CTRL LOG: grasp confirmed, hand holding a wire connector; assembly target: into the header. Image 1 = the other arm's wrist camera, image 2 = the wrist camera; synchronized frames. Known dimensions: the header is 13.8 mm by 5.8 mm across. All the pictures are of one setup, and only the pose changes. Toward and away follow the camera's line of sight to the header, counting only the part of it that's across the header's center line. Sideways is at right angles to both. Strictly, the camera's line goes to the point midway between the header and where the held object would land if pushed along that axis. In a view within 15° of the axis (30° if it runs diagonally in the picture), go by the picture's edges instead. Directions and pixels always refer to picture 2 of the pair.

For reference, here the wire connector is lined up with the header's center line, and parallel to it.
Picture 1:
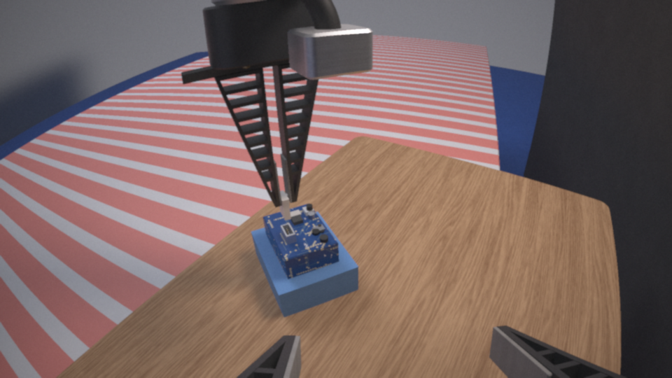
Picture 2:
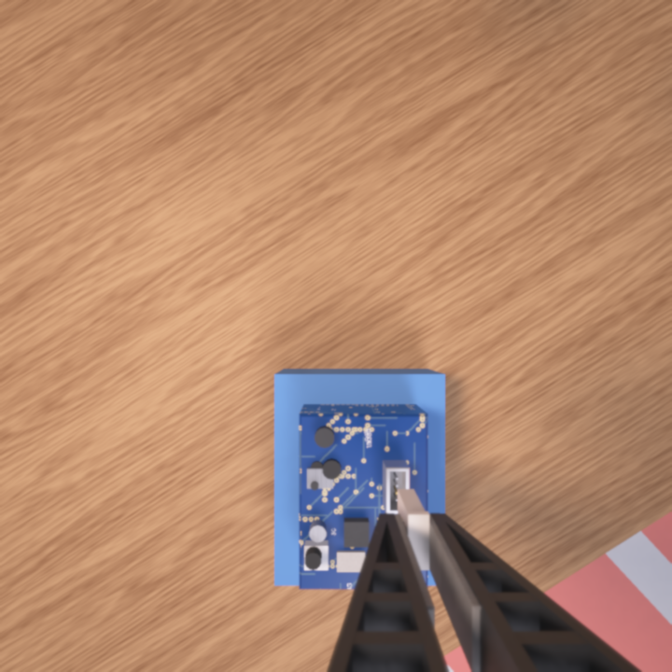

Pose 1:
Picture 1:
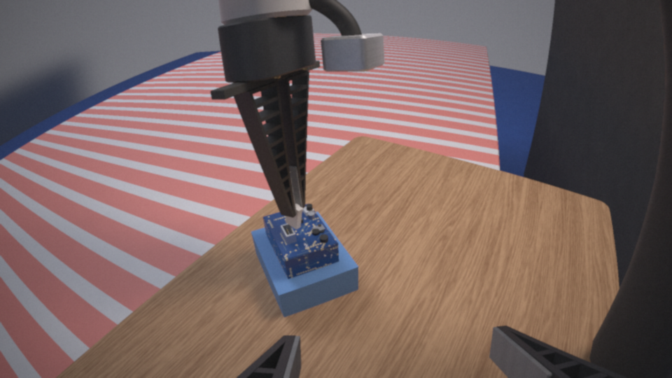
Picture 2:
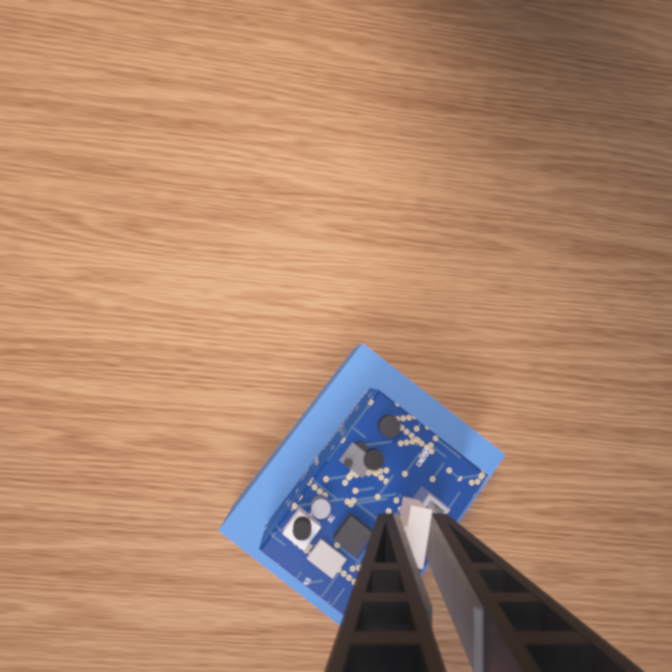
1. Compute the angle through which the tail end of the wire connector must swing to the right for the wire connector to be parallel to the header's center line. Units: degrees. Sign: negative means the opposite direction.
+7

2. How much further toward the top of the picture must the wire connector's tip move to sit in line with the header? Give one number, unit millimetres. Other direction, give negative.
-2

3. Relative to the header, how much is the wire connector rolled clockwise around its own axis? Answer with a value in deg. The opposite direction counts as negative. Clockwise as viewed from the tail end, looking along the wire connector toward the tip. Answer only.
-26

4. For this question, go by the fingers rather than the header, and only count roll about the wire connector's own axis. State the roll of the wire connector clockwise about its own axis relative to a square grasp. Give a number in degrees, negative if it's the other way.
+12

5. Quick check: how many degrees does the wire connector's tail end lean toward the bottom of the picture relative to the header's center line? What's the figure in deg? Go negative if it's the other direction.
-8

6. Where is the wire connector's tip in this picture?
[407, 520]

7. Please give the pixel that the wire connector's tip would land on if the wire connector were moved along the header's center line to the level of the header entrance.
[406, 518]

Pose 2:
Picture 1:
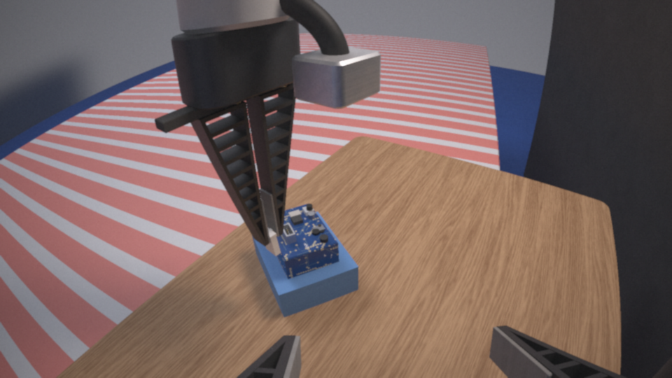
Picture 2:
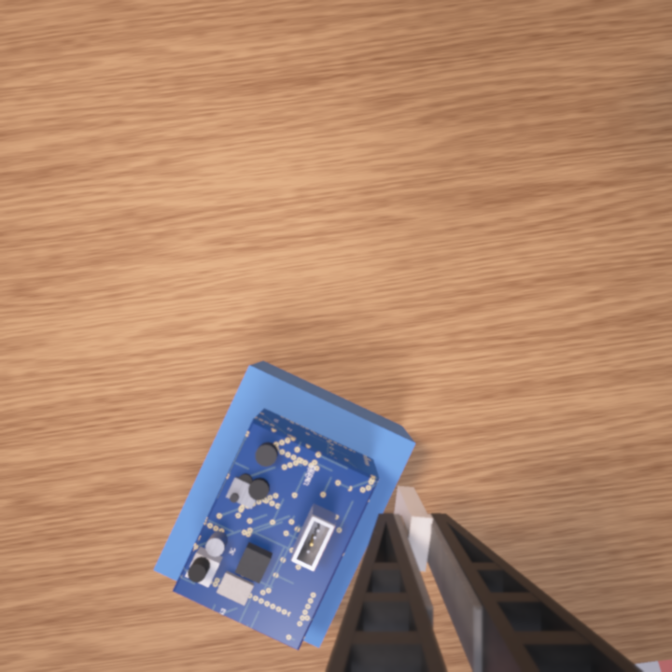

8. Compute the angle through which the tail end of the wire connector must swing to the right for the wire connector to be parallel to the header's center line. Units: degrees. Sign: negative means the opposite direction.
-2

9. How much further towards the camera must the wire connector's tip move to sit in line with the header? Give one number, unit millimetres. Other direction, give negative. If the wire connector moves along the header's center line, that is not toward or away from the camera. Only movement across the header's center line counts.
-10

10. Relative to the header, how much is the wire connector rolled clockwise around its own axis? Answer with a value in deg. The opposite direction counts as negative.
-19

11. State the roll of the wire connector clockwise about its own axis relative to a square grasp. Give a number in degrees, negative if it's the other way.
+7

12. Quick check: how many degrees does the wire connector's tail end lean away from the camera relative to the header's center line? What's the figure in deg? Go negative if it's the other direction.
+4

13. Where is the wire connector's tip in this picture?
[402, 506]

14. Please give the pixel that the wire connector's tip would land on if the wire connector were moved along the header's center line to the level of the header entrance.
[401, 501]

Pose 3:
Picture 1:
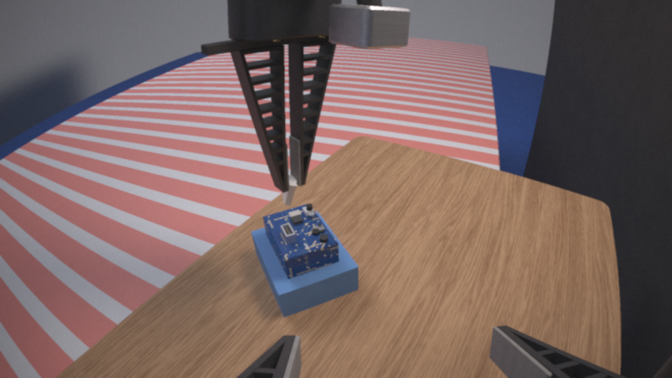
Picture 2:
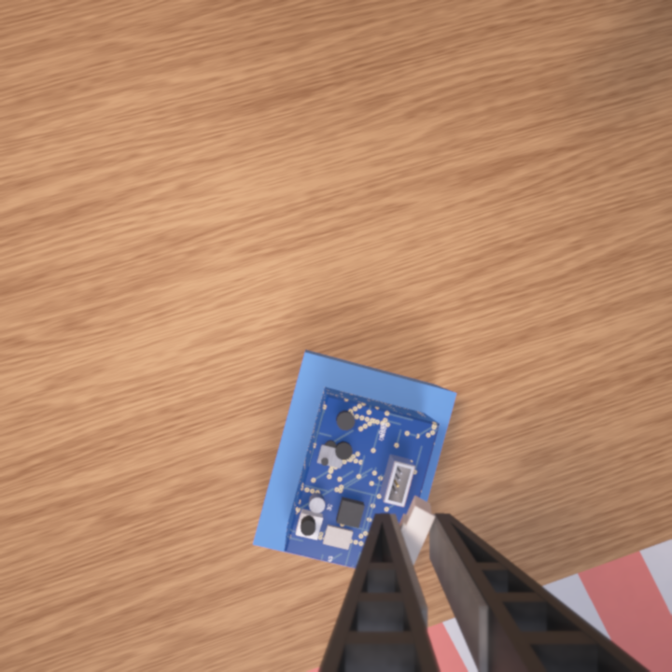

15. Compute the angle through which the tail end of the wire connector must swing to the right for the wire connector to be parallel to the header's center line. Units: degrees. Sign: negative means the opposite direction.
+7

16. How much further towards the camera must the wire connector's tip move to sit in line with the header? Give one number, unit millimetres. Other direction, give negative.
-2

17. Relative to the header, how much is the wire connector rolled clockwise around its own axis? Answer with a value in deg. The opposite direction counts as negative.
+10

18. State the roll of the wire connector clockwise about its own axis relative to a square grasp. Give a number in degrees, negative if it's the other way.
+26

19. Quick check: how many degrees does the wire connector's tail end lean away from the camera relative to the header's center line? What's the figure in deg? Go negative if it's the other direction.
-18

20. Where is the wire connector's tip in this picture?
[413, 518]

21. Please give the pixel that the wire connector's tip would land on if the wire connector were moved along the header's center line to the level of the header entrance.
[393, 483]
